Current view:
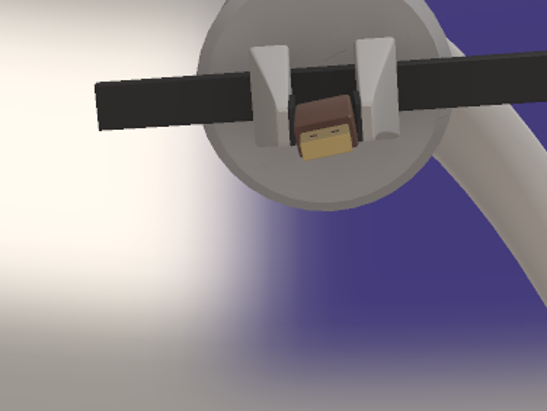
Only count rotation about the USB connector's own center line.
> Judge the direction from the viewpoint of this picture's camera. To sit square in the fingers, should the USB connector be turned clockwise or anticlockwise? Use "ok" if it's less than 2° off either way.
Clockwise

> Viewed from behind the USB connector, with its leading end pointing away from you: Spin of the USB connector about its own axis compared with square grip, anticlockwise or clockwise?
Clockwise

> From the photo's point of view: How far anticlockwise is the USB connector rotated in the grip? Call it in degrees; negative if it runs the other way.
8

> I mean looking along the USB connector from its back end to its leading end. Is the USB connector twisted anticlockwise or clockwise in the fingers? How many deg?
8° clockwise
